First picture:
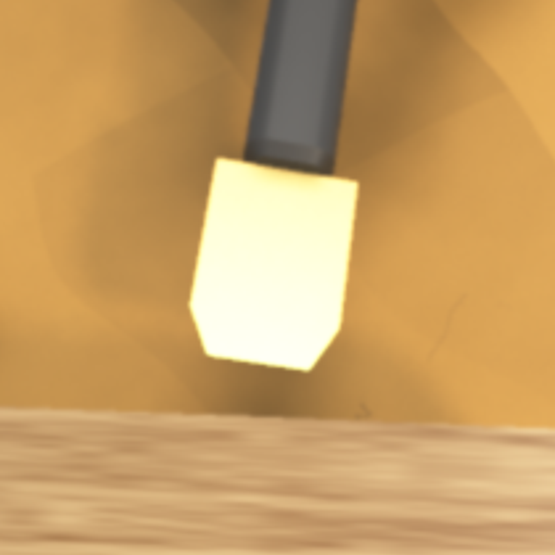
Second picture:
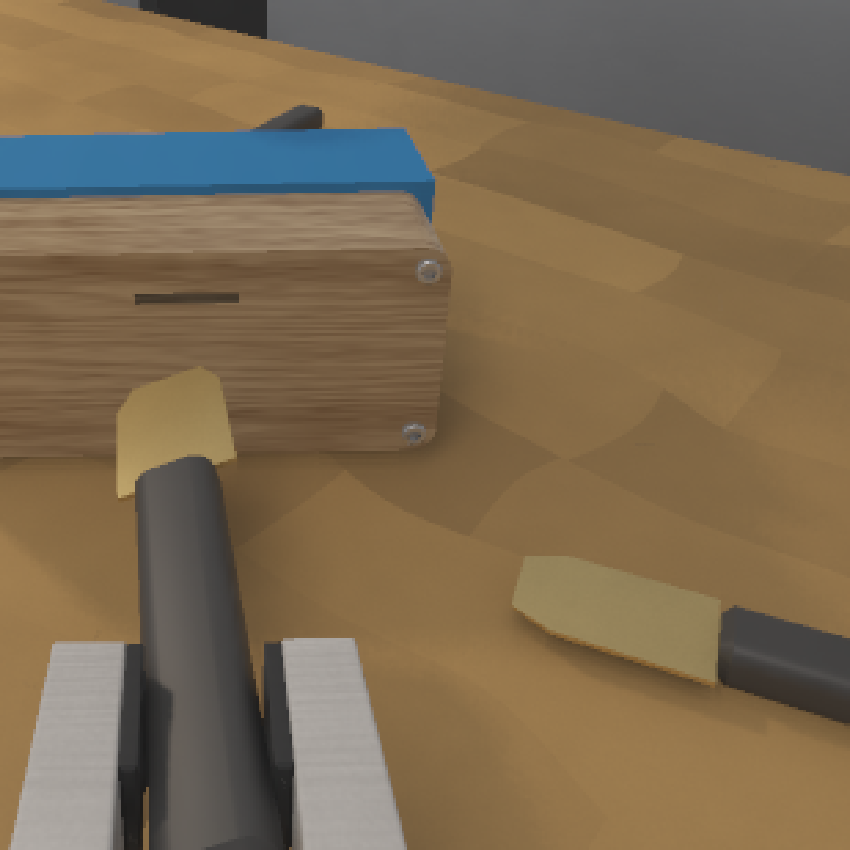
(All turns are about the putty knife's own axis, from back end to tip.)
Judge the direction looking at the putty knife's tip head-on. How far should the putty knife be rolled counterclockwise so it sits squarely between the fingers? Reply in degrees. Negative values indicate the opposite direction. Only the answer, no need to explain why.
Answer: 19
